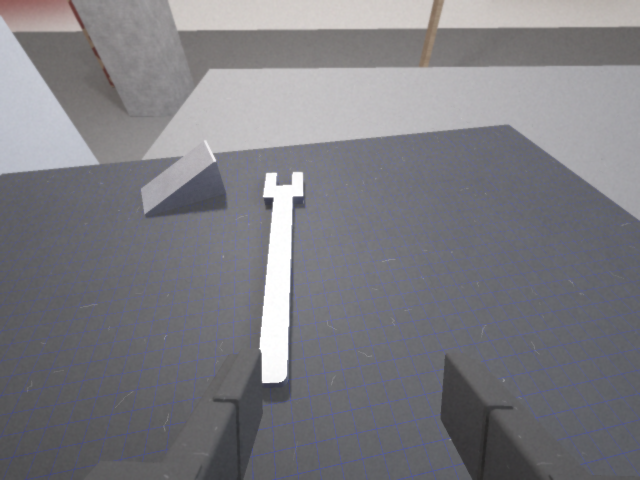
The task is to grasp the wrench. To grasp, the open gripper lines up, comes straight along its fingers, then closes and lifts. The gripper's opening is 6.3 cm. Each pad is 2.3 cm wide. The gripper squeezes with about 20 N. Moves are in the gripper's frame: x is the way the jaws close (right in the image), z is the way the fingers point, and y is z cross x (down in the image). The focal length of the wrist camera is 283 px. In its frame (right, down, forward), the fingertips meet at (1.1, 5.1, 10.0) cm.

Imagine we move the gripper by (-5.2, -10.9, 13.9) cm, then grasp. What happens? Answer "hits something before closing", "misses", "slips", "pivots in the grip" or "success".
misses

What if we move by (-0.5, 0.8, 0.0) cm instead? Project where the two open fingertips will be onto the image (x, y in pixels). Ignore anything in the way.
(247, 401) and (425, 405)

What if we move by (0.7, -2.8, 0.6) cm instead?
(283, 299) and (459, 302)

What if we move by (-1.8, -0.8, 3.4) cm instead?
(240, 318) and (375, 321)

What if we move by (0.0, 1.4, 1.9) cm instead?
(272, 383) and (421, 387)

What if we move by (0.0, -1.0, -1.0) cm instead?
(254, 373) and (457, 378)

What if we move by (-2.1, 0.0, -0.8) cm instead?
(194, 396) and (388, 401)

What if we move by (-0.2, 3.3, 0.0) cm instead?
(258, 464) and (429, 469)
